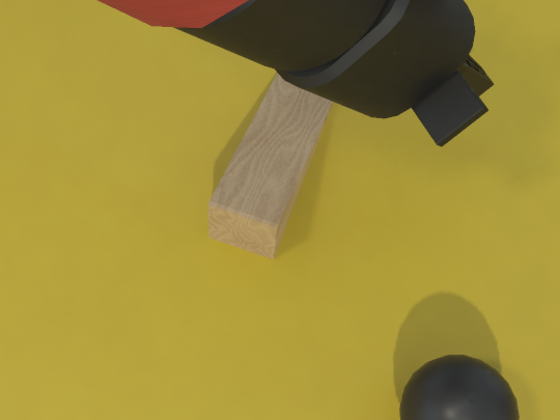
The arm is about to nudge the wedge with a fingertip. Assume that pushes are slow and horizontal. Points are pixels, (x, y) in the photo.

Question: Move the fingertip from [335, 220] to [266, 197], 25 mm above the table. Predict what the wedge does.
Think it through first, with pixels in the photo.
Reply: In the photo, it goes mostly left.
The center of mass is at [267, 173]. Projected to the push's height, it's at [268, 160].
The push's line passes below the center of mass.
Pushing left, below the center of mass, turns it clockwise.
Answer: It slides, and turns clockwise by about 25° (seen from above).
